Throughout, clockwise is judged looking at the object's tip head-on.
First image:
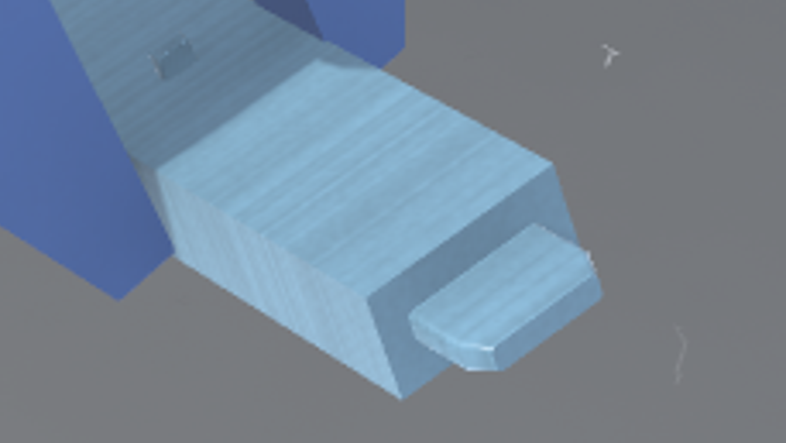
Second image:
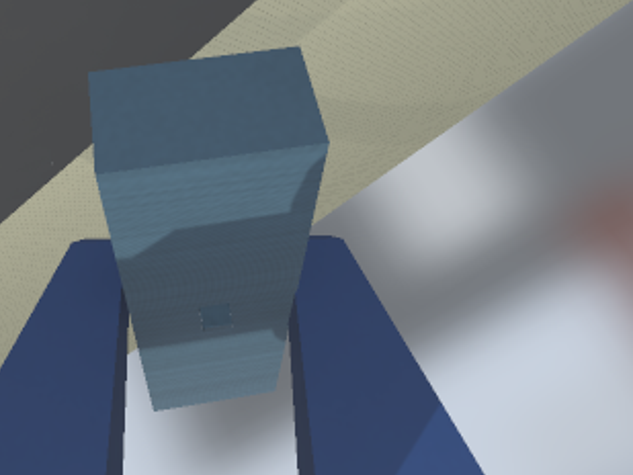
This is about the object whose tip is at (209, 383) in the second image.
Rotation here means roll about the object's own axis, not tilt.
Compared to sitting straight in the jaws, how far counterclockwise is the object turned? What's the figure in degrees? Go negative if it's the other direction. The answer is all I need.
-8
